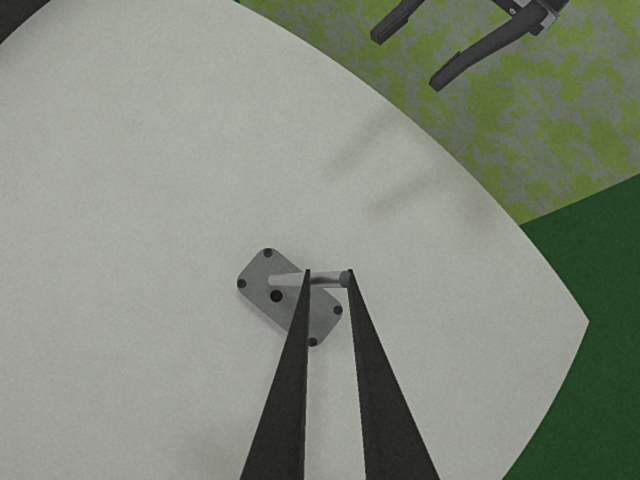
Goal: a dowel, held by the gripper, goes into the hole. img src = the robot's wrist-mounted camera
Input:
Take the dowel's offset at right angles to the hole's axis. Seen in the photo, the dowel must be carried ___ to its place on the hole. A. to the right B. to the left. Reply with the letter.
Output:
A
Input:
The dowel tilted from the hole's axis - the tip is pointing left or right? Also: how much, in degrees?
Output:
32° left
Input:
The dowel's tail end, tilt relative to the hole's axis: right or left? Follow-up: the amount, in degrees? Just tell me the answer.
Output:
32° right
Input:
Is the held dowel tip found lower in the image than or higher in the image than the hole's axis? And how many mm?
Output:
9.6 mm higher
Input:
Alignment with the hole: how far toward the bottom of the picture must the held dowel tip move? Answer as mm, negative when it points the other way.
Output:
9.6
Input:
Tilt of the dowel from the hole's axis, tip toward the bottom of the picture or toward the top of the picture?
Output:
up
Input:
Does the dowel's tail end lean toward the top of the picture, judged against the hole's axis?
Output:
no
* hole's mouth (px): (276, 296)
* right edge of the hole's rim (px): (282, 296)
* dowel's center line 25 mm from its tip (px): (296, 280)
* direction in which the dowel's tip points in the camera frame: [-0.65, 0.11, 0.76]
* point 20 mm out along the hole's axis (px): (276, 294)
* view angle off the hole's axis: 2°
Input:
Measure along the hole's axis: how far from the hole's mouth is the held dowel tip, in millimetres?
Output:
Unclear from nearly end-on: roughly 5 to 27 mm. A look from the side would help.
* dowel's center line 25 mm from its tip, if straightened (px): (273, 276)
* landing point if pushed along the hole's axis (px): (274, 282)
